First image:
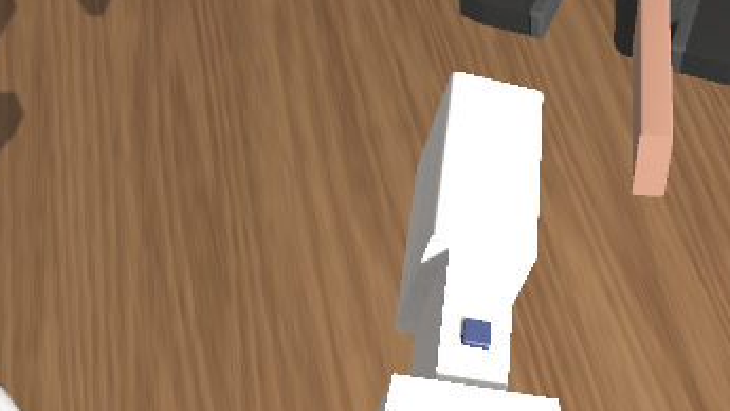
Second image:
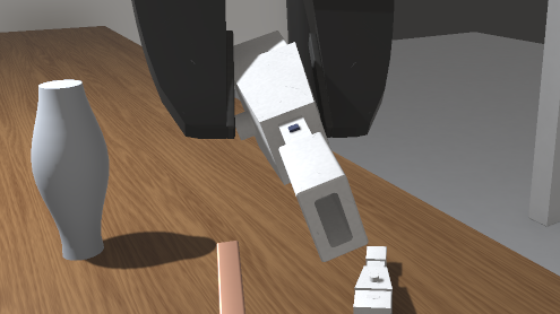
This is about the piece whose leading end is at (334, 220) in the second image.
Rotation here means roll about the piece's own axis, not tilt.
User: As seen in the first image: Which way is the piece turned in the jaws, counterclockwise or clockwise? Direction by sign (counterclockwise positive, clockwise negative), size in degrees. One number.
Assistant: -21
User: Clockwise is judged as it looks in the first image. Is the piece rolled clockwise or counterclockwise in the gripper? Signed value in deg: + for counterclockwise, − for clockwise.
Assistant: -21
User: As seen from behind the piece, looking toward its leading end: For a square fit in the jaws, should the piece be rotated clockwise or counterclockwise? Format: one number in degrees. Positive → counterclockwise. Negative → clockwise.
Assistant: +21
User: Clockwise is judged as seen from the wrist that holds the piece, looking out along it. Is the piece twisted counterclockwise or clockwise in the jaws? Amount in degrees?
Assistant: 21° clockwise
